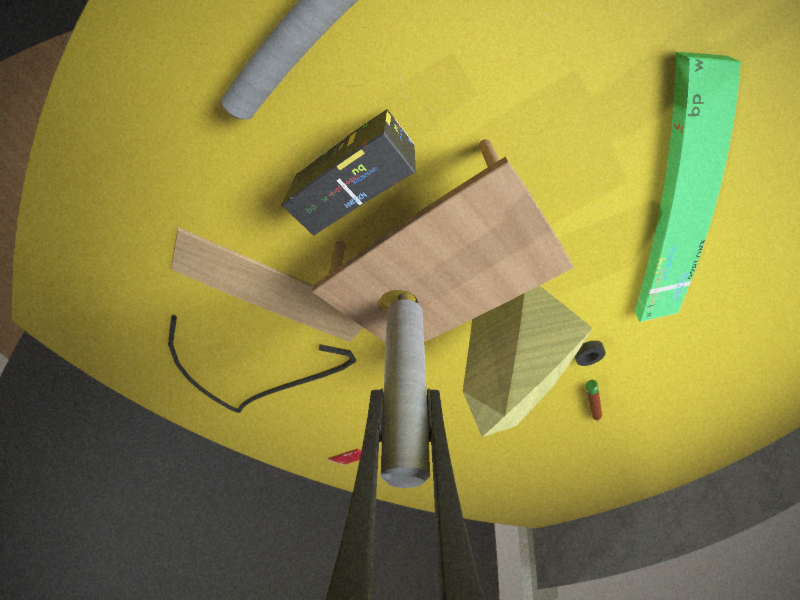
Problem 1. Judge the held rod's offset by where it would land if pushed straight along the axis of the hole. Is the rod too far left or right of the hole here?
right

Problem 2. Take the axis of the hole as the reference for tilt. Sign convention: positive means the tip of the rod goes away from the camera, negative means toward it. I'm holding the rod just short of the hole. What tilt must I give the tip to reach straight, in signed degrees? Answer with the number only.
-5
